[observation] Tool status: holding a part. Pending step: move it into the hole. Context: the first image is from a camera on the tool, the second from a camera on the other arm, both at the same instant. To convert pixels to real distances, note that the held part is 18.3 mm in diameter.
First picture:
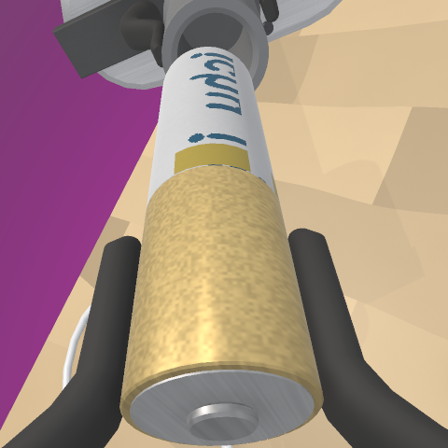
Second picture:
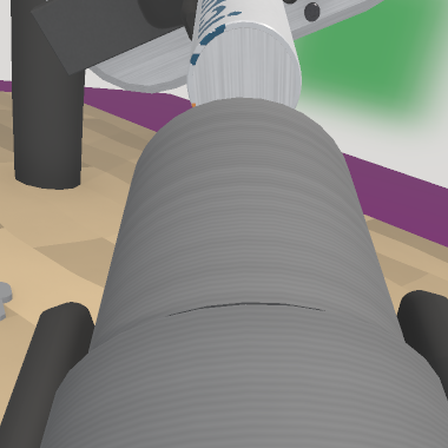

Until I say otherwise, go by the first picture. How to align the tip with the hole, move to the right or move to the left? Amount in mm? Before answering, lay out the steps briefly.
Tip at (208, 95), hole at (215, 58)
Gap along the axis ≈ 28.8 mm
Pushed straight in, it lands at (205, 44)
Its miss has a component of 8.6 px to the left
Scale that way ≈ 3.93 px/mm
Offset = 8.6 / 3.93 = 2.2 mm
Answer: 2.2 mm right
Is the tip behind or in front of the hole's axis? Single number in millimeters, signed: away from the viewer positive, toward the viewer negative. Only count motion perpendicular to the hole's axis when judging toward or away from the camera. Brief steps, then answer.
The first picture: tip at (208, 95), hole at (215, 58)
The second picture: tip at (244, 86), hole at (242, 210)
Let g be the gap along the axis, d the offset away from the first picture's camera, and s the offset to the right in the first picture
s ≈ -2.2 mm
In the first picture it looks 6.4 mm out along the axis: 0.34 g + 0.94 d + 0.03 s = 6.4
In the second picture it looks 19.0 mm out along the axis: 0.54 g - 0.8 d - 0.25 s = 19.0
Solving: g = 28.9 mm, d = -3.6 mm
Answer: -3.6
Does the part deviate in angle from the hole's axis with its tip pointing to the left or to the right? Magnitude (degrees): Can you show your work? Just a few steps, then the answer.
Tip at (208, 95)
50 mm back along its center line: (216, 286)
If it were straight, that would be at (216, 286)
The difference has a component of 0.0 px to the left
At about 8.61 px/mm, that's 0.0 / 8.61 = 0.0 mm
Its rear end leans asin(0.0 / 50) = 0° that way
Answer: 0 deg
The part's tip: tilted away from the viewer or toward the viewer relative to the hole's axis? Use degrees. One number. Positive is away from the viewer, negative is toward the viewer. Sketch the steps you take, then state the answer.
Tip at (208, 95)
50 mm back along its center line: (216, 286)
If it were straight, that would be at (216, 286)
The difference has a component of 0.0 px toward the viewer
At about 5.47 px/mm, that's 0.0 / 5.47 = 0.0 mm
Its rear end leans asin(0.0 / 50) = 0° that way
Answer: 0
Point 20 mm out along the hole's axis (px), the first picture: (218, 92)
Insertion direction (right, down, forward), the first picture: [-0.03, -0.74, 0.67]
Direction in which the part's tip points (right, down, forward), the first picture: [-0.03, -0.74, 0.67]
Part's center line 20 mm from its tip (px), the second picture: (242, 44)
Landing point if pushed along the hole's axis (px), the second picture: (249, 181)
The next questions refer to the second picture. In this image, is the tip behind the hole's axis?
No
